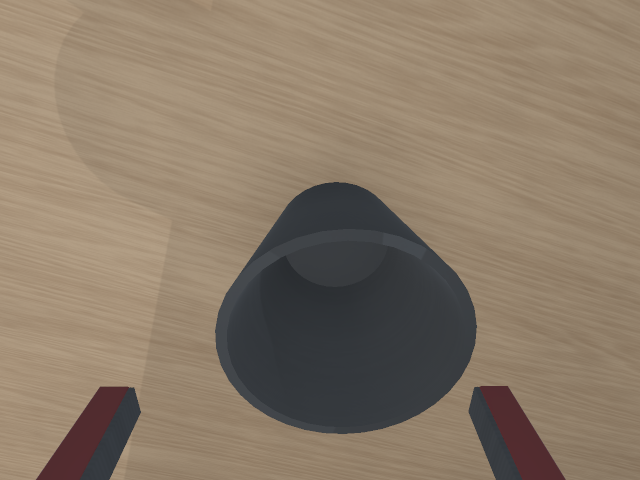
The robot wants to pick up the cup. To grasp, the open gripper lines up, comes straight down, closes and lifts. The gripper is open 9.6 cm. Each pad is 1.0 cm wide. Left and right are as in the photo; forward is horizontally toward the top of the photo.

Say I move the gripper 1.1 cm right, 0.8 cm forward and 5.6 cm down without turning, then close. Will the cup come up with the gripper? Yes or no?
Yes
